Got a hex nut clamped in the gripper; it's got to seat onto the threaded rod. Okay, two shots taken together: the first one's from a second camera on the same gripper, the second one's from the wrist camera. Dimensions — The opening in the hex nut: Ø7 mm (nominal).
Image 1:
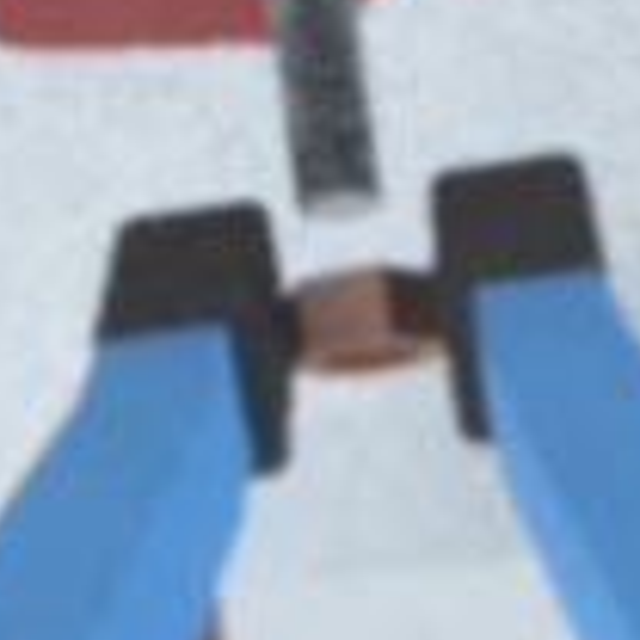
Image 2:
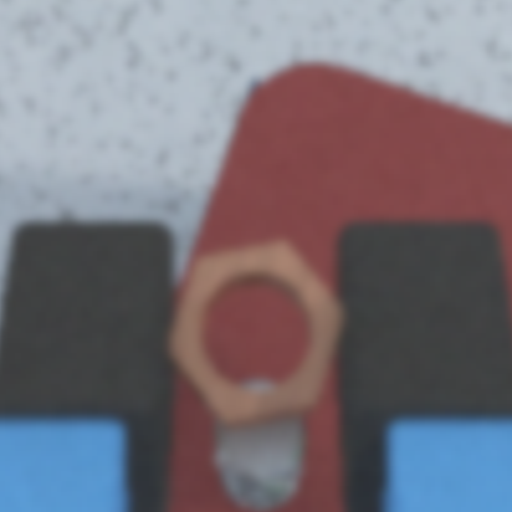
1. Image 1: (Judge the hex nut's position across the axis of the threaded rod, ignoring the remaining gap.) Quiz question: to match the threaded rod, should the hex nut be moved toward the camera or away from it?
Toward it
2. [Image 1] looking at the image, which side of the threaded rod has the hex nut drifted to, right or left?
right
